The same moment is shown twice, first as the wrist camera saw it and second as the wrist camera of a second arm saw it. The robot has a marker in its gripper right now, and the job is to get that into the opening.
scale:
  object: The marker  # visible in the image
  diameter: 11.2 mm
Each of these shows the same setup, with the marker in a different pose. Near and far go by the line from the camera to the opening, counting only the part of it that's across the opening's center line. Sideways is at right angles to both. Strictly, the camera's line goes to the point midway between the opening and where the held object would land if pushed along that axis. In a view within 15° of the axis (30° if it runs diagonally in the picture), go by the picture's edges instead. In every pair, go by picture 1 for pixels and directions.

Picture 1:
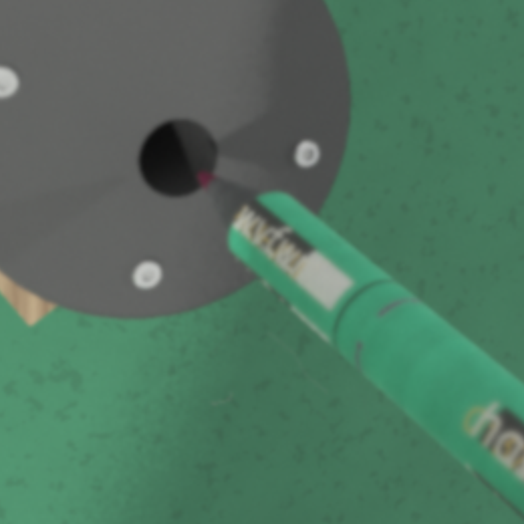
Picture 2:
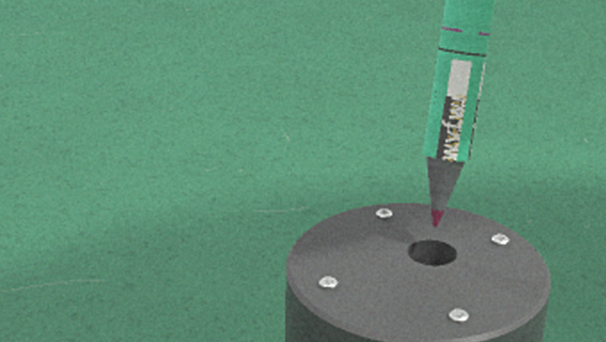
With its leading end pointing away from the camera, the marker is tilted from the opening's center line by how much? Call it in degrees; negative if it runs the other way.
-15

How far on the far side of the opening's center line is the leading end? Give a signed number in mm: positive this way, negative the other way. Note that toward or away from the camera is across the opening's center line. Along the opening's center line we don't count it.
1.4

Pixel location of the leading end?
(201, 174)

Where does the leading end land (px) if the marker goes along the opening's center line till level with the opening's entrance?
(185, 164)

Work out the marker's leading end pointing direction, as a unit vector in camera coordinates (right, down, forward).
[-0.67, -0.44, 0.60]

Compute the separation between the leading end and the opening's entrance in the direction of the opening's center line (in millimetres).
6.6 mm

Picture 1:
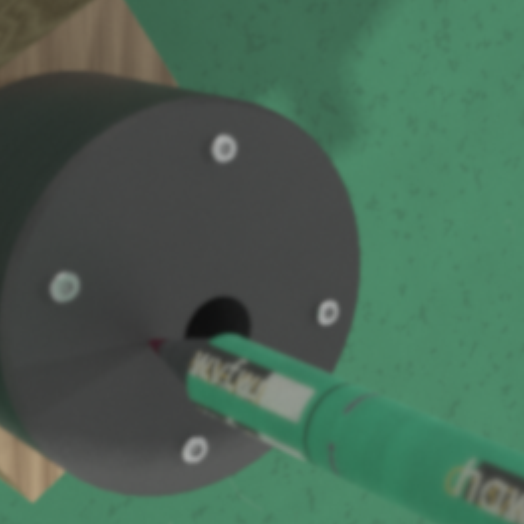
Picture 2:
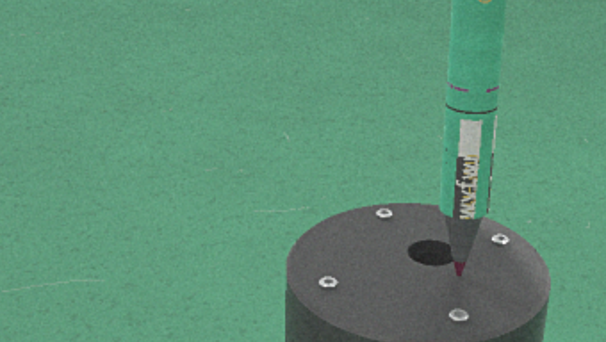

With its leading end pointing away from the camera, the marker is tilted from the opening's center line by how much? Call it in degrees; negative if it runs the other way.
-3

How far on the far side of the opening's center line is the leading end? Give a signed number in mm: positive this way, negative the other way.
-10.3

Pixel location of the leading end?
(151, 342)

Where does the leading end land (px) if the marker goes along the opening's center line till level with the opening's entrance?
(151, 342)

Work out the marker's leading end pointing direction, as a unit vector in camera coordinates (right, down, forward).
[-0.77, -0.17, 0.62]

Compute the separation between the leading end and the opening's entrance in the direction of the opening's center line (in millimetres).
0.2 mm

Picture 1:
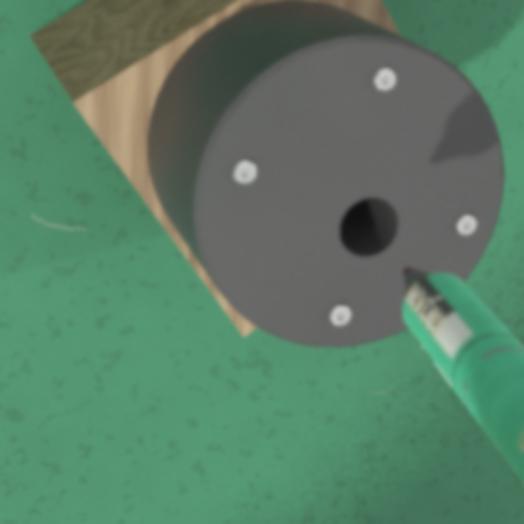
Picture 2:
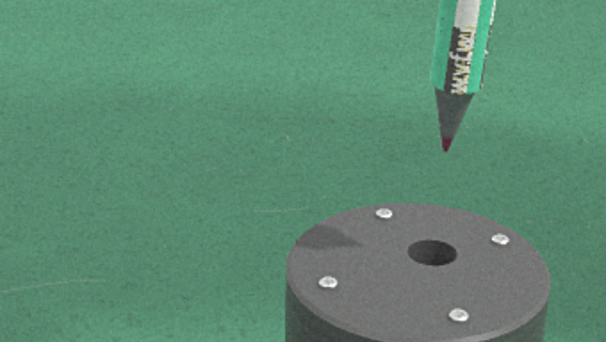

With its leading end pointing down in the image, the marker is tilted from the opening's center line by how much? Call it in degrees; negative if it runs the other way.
2

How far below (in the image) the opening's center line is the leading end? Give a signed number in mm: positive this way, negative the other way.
-3.2

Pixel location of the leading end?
(406, 269)

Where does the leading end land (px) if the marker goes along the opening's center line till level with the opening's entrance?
(346, 215)

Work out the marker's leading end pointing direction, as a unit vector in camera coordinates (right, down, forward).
[-0.38, -0.27, 0.89]

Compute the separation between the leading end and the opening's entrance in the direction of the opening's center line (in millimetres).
29.9 mm
